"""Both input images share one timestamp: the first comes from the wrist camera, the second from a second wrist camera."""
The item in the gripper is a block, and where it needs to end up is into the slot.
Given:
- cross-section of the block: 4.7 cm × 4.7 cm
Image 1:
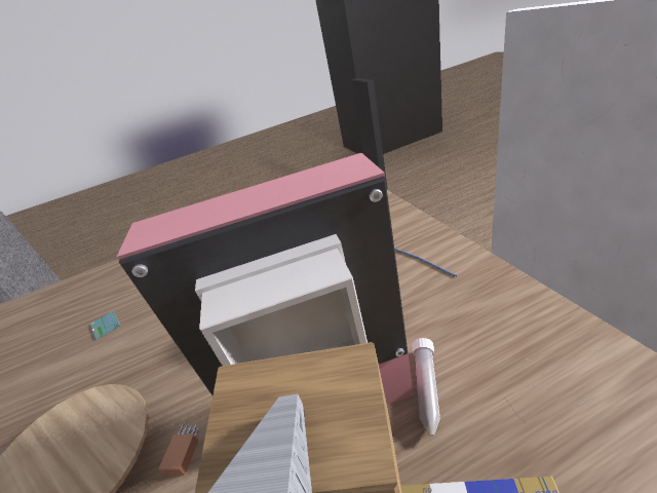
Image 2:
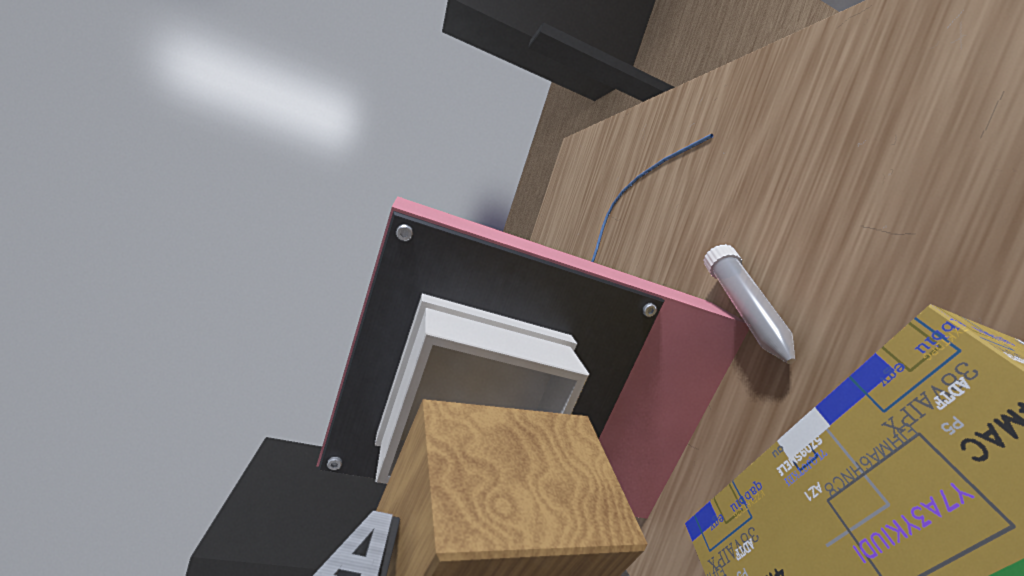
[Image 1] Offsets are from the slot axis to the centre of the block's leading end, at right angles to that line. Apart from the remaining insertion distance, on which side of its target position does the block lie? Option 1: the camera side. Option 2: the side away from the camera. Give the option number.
1
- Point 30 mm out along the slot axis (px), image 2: (496, 498)
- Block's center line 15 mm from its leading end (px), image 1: (313, 434)
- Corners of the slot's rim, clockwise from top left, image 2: (432, 344), (577, 380), (525, 498), (387, 476)
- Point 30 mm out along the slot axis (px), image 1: (314, 423)
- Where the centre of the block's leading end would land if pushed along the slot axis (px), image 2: (472, 419)

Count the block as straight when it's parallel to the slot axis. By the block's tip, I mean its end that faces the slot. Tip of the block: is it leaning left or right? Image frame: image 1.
Right.

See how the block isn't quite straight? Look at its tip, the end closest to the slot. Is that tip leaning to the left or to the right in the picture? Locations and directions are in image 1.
Right
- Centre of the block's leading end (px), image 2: (479, 463)
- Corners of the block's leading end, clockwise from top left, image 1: (222, 365), (370, 342), (384, 406), (269, 422)

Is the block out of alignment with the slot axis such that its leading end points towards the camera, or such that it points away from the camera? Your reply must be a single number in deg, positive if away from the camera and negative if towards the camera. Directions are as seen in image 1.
-10

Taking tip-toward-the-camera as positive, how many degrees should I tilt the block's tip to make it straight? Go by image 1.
-10 degrees
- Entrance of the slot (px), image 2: (482, 428)
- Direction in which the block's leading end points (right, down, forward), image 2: [-0.23, -0.55, 0.80]
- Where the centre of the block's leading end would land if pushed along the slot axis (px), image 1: (301, 344)
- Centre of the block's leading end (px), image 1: (312, 388)
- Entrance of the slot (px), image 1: (298, 354)
